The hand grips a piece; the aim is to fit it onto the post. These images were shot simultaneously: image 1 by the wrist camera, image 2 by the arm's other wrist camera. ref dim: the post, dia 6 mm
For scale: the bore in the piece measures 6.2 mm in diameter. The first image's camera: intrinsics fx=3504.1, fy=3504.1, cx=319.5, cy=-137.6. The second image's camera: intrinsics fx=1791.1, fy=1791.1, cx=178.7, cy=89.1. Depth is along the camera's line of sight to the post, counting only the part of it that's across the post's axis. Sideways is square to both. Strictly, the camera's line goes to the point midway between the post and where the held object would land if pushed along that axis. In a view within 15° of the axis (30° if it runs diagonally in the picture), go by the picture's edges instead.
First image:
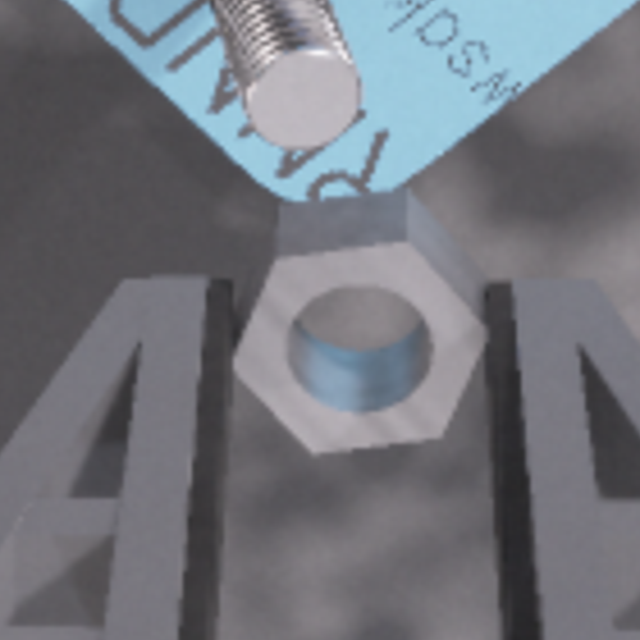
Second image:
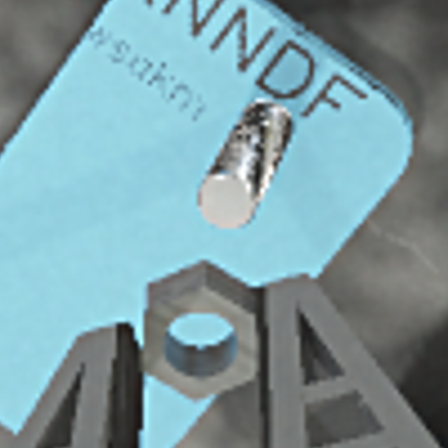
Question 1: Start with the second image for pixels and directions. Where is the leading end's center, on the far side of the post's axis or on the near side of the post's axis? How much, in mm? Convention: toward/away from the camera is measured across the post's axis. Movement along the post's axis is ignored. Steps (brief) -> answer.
The second image: leading end at (200, 314), post at (226, 202)
The first image: leading end at (359, 288), post at (304, 102)
Let g be the gap along the axis, d the offset away from the second image's camera, and s the offset to the right in the second image
s ≈ 2.5 mm
In the second image it looks 9.5 mm out along the axis: 0.45 g + 0.89 d - 0.01 s = 9.5
In the first image it looks 8.4 mm out along the axis: 0.56 g - 0.44 d - 0.7 s = 8.4
Solving: g = 19.0 mm, d = 1.1 mm
Final answer: 1.1 mm to the far side
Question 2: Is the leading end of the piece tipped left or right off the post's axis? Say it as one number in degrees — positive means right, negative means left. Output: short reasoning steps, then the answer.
Leading end at (200, 314)
10 mm back along its center line: (200, 377)
If it were straight, that would be at (172, 371)
The difference has a component of 27.4 px right
At about 12.52 px/mm, that's 27.4 / 12.52 = 2.2 mm
Its back end leans asin(2.2 / 10) = 13° that way, so its leading end points left
Final answer: -13
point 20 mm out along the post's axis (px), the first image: (391, 344)
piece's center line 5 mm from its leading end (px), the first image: (359, 348)
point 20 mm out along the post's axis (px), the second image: (176, 297)
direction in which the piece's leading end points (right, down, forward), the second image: [0.01, -0.39, 0.92]
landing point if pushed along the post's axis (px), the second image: (245, 222)
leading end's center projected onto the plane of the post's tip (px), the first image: (280, 62)
